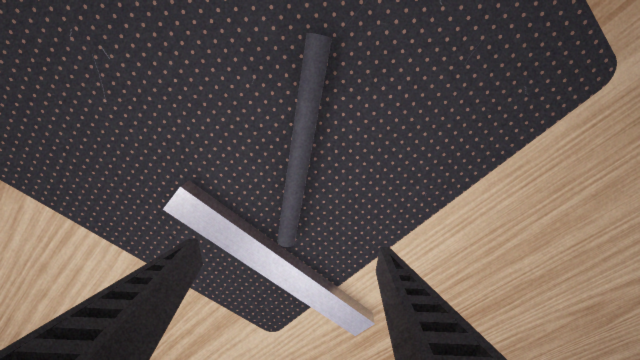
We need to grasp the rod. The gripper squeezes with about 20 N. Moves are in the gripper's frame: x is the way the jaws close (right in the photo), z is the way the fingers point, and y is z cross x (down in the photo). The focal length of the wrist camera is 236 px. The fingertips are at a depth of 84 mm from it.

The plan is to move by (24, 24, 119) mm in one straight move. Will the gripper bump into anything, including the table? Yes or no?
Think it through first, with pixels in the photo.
Path of the gripper's tip: (288, 255) to (336, 181)
Height above the table: 146 mm to 27 mm
Nothing is in the way.
Answer: No
